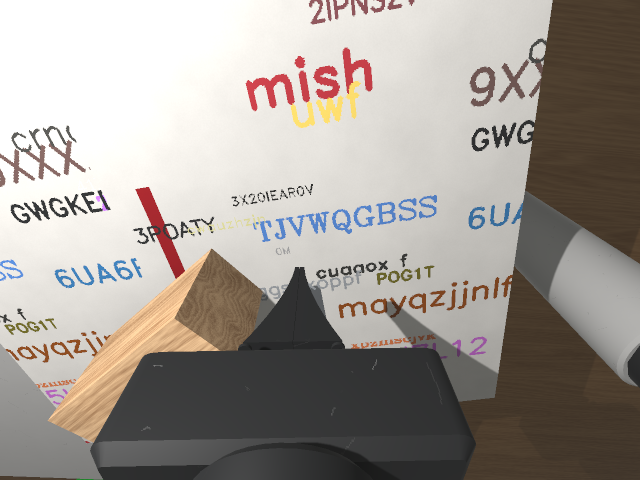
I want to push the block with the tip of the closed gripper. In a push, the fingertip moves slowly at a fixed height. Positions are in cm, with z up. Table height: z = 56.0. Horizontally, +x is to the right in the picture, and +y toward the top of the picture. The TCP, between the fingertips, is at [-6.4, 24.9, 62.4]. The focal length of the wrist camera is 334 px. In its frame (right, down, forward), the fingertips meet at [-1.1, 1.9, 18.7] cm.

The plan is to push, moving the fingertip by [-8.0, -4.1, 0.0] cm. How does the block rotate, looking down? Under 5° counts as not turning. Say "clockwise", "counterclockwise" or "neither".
counterclockwise
